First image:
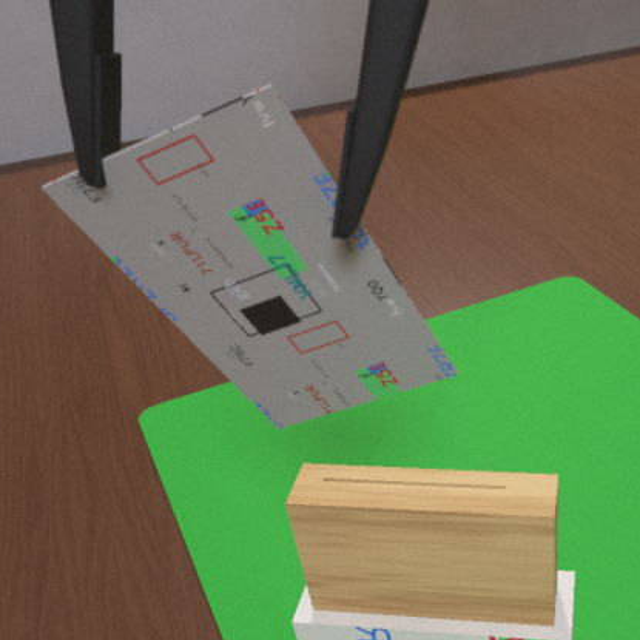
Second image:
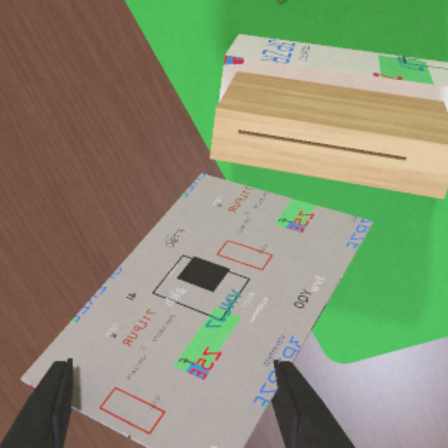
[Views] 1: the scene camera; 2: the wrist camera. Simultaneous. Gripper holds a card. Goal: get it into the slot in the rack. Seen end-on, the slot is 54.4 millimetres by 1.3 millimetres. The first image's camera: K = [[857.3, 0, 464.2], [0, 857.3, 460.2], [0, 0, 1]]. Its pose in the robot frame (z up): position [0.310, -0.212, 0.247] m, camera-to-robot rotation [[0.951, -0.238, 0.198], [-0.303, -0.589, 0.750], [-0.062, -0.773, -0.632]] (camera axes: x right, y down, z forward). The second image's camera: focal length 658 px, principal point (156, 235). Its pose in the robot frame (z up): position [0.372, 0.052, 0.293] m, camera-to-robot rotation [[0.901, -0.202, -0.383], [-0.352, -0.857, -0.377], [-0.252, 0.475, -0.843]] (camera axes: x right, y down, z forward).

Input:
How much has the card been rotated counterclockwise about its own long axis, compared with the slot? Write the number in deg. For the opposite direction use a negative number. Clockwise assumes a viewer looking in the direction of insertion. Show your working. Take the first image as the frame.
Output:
Across its tip, its midline runs from (283, 427) to (453, 375)
Matched to the slot, that would run from (284, 419) to (453, 383)
So it's rolled about 6° counterclockwise
Answer: 6
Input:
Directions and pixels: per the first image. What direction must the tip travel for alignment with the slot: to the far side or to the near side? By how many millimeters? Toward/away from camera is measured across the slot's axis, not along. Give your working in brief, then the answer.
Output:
The first image: tip at (365, 402), slot at (413, 483)
The second image: tip at (281, 196), slot at (320, 145)
Let g be the gap along the axis, d the offset away from the first image's camera, and s the offset to the right in the first image
s ≈ -9.8 mm
In the first image it looks 23.1 mm out along the axis: 0.76 g + 0.65 d + 0.02 s = 23.1
In the second image it looks 15.7 mm out along the axis: 0.36 g - 0.91 d - 0.2 s = 15.7
Solving: g = 32.6 mm, d = -2.2 mm
Answer: Far side, 2.2 mm
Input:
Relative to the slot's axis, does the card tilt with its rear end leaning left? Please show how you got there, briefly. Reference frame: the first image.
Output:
Tip at (365, 402)
50 mm back along its center line: (258, 270)
If it were straight, that would be at (335, 224)
The difference has a component of 82.3 px left
At about 4.47 px/mm, that's 82.3 / 4.47 = 18.4 mm
Its rear end leans asin(18.4 / 50) = 22° that way, so its tip points right
Answer: Yes
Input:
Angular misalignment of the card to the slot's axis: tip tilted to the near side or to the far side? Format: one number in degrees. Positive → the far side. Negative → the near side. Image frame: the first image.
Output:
11
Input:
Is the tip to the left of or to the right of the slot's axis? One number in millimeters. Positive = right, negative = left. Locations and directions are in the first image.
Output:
-9.8
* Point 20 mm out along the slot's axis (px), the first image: (405, 429)
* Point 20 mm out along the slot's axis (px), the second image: (317, 168)
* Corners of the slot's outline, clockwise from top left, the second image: (241, 130), (403, 156), (402, 160), (240, 134)
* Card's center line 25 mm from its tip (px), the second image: (242, 250)
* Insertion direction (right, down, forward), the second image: [0.25, -0.47, 0.84]
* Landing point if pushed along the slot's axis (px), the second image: (290, 155)
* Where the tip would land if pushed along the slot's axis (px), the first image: (380, 493)
